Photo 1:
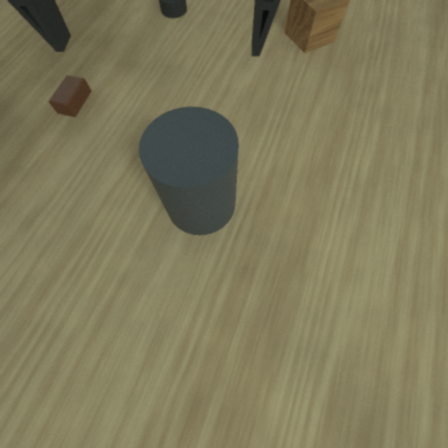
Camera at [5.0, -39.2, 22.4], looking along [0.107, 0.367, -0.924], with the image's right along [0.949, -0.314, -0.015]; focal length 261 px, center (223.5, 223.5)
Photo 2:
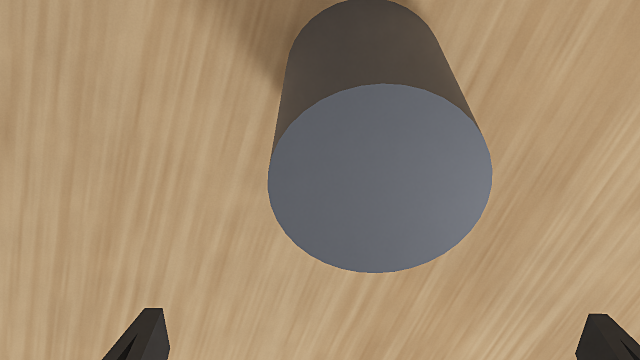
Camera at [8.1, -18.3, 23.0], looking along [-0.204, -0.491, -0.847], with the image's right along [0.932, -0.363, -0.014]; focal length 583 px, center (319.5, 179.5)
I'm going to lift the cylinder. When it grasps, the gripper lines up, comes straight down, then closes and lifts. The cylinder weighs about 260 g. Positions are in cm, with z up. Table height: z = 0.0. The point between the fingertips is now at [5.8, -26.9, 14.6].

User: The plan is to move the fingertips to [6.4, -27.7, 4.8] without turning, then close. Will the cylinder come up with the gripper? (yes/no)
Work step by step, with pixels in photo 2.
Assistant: Open fingertips: [258, 131] and [498, 133]
Their height above the table: 4.8 cm
Way in: clear.
The fingers overlap it by 3.7 cm from their tips.
Width at the pads: 6.5 cm
Once gripped, the pads press on it head-on.
Weight: about 260 g
Center of mass: [370, 123], 0.2 cm horizontally from the middle of where it's gripped
The pads can hold that.
Answer: yes
